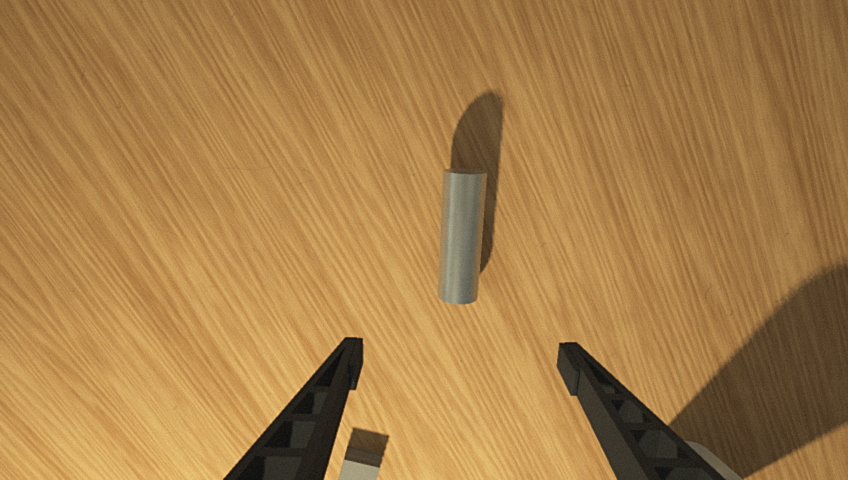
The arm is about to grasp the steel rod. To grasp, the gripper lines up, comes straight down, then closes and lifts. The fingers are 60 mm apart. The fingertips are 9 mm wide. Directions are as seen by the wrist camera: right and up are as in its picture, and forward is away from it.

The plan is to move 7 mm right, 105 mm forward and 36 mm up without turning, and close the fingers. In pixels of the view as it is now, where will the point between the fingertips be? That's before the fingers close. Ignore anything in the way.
(456, 238)

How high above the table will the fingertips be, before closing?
14 mm

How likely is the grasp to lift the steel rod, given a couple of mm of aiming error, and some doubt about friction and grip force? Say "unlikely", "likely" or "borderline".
borderline
